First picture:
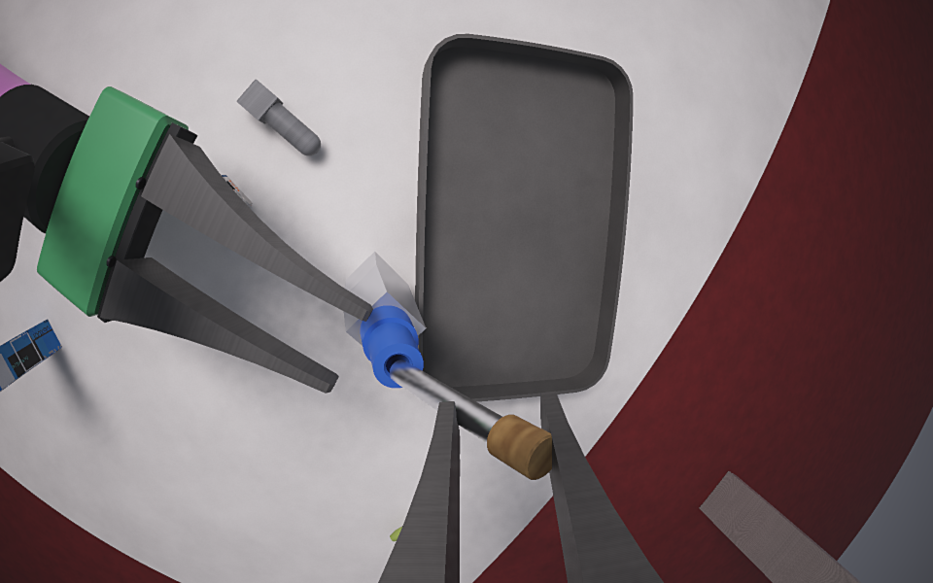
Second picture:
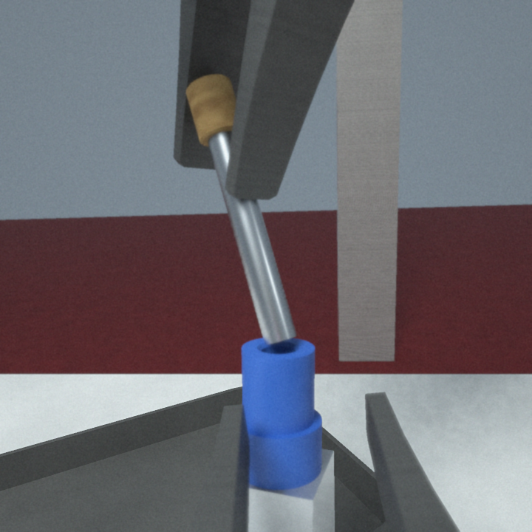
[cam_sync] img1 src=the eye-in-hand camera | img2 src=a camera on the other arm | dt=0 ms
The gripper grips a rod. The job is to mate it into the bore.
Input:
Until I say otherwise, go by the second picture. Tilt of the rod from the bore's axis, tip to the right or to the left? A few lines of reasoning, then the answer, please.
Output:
Tip at (281, 340)
50 mm back along its center line: (227, 153)
If it were straight, that would be at (280, 135)
The difference has a component of 55.8 px to the left
At about 4.03 px/mm, that's 55.8 / 4.03 = 13.8 mm
Its back end leans asin(13.8 / 50) = 16° that way, so its tip points to the right
So: Right
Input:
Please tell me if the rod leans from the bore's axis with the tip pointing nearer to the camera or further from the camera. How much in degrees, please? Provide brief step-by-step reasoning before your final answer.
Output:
If it were straight, the rod would be seen about 73° from end-on
It's seen about 87° from end-on
Its back end leans 87 - 73 = 14° further from the camera, so its tip points nearer to the camera
So: 14 deg nearer
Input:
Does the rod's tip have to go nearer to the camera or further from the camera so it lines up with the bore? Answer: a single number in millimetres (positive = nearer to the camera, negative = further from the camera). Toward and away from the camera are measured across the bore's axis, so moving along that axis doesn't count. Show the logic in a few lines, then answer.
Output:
The second picture: tip at (281, 340), bore at (278, 347)
The first picture: tip at (399, 371), bore at (398, 366)
Let g be the gap along the axis, d the offset away from the second picture's camera, and s the offset to the right in the second picture
s ≈ 0.7 mm
In the second picture it looks 1.8 mm out along the axis: 0.95 g + 0.3 d = 1.8
In the first picture it looks 0.0 mm across the axis (right is positive): 0.71 d - 0.7 s = 0.0
Solving: g = 1.7 mm, d = 0.7 mm
So: 0.7
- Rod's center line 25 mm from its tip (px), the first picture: (439, 396)
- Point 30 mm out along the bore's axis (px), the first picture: (415, 414)
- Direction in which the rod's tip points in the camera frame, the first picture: [-0.61, -0.17, 0.78]
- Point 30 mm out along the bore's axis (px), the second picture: (278, 227)
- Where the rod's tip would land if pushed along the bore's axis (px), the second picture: (281, 346)
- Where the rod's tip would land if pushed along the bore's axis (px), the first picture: (399, 368)
